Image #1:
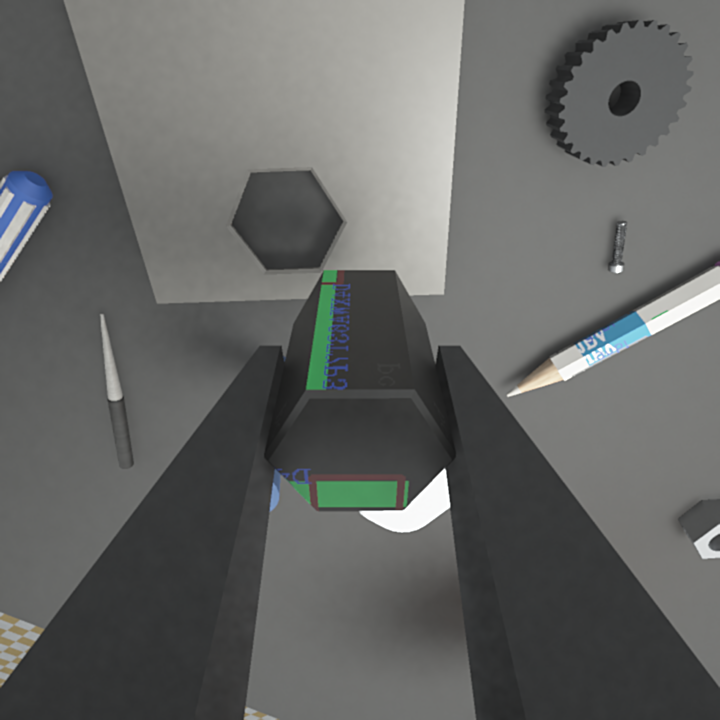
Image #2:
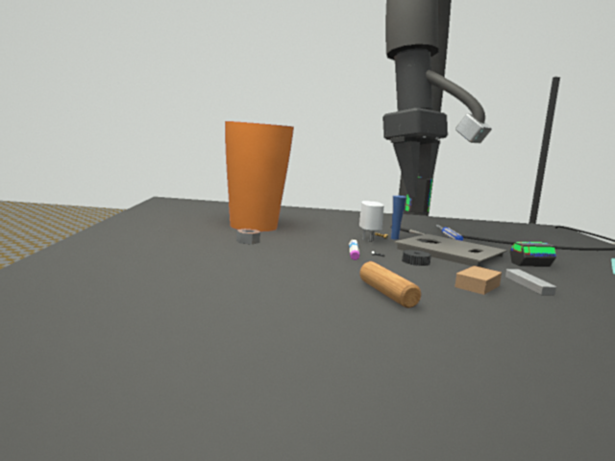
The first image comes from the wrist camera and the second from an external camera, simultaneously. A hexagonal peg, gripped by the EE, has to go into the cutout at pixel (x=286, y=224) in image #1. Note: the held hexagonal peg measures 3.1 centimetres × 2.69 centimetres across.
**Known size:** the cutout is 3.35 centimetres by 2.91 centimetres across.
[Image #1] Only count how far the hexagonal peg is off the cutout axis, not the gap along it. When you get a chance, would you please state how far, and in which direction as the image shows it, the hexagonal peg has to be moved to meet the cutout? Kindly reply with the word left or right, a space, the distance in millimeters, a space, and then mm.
left 23 mm
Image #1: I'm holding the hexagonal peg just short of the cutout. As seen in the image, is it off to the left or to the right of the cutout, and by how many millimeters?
To the right, 23 mm
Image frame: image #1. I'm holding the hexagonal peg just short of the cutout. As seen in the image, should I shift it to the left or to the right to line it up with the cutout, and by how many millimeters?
To the left, 23 mm
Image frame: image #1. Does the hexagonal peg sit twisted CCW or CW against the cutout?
It sits twisted 2° CW.
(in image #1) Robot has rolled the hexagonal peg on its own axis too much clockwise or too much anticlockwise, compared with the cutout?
clockwise
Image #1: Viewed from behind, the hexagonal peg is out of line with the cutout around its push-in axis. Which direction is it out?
Clockwise
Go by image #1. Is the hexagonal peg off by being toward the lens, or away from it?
Away from the lens, 6 mm.
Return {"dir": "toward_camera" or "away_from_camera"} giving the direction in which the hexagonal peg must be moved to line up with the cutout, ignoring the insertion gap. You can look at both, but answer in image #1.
{"dir": "toward_camera"}
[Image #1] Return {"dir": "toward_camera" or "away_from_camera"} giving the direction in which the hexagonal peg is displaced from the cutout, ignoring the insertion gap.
{"dir": "away_from_camera"}
